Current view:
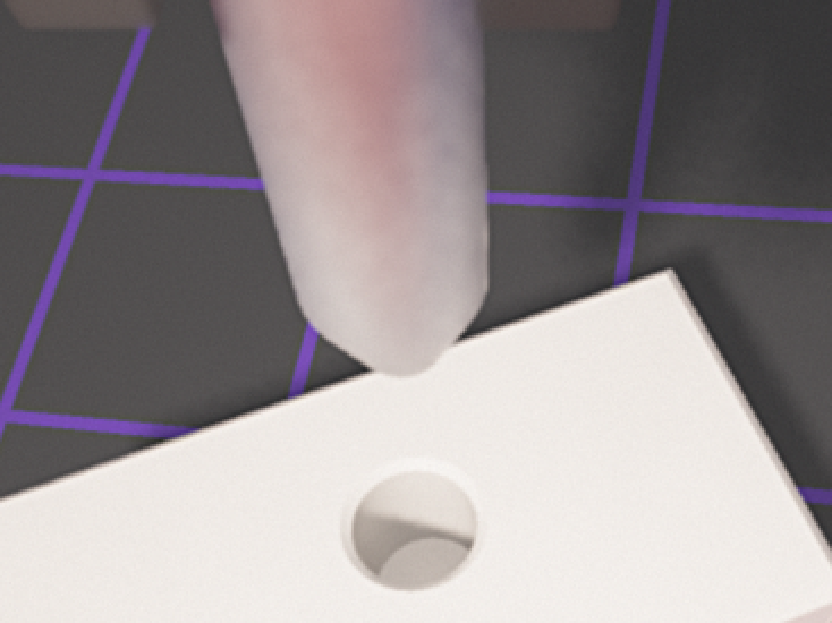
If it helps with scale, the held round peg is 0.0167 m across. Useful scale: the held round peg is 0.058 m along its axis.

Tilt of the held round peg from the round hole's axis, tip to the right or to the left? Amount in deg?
Left, 2 degrees
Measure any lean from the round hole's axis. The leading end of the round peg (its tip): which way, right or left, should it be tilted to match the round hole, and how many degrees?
Right, 2°
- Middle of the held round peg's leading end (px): (402, 342)
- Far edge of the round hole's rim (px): (400, 467)
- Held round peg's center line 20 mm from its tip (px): (379, 194)
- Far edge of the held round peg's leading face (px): (393, 308)
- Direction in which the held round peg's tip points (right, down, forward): [-0.02, 0.40, 0.92]
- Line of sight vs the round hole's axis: 26 degrees
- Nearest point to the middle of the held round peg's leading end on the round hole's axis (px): (364, 344)
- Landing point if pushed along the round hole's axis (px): (440, 520)
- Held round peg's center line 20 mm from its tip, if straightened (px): (370, 194)
